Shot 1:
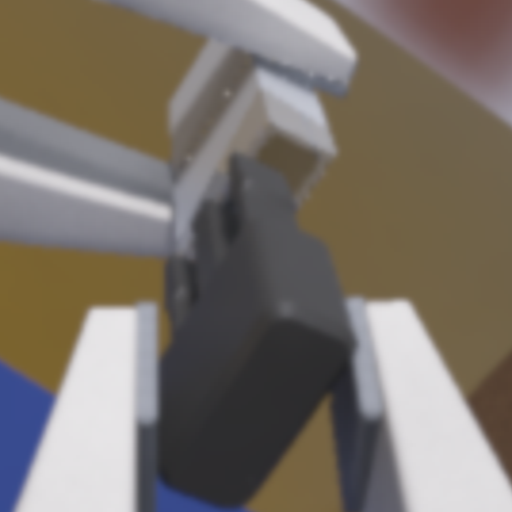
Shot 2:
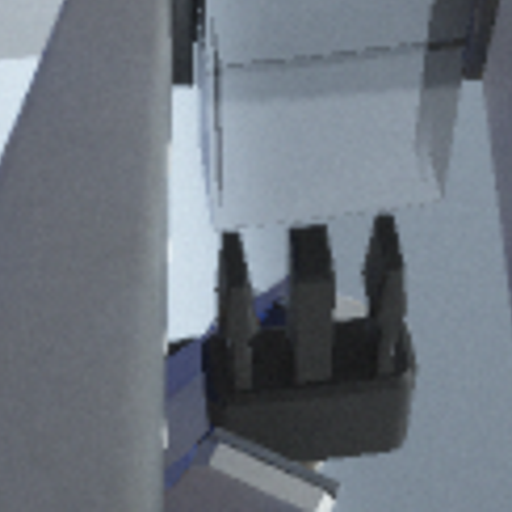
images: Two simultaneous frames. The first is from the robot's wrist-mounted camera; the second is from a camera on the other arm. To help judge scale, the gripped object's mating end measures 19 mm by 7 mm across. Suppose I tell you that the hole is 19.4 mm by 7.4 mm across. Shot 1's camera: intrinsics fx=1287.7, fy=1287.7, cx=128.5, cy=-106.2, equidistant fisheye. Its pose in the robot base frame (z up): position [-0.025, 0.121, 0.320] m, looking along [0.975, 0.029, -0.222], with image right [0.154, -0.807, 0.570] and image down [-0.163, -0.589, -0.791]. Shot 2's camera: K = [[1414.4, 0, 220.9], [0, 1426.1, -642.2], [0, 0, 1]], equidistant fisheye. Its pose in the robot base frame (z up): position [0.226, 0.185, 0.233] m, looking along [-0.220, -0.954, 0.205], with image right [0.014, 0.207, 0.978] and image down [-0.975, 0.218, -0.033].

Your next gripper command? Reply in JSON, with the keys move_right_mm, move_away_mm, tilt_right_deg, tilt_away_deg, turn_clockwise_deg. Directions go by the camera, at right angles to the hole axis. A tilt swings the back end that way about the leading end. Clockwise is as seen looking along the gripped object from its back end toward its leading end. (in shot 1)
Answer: {"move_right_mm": 4.2, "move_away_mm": 1.9, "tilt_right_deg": -1, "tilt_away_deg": 1, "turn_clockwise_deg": 2}

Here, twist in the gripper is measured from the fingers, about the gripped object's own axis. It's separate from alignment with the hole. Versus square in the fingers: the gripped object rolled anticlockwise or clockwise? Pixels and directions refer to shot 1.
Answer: clockwise
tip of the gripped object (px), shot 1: [223, 220]
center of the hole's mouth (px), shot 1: [256, 206]
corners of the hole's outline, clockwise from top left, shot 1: [272, 130], [323, 157], [241, 278], [191, 253]
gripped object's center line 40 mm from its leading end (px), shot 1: [254, 402]
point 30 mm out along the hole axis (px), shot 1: [280, 328]
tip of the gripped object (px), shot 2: [311, 251]
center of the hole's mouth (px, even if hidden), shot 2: [319, 179]
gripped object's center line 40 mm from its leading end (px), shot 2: [306, 421]
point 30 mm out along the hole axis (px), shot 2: [310, 329]
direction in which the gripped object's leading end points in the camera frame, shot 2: [-0.03, -0.93, -0.37]
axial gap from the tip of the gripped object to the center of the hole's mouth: 6.0 mm
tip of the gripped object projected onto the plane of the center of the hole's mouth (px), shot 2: [313, 217]
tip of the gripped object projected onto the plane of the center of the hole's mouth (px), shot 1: [220, 199]
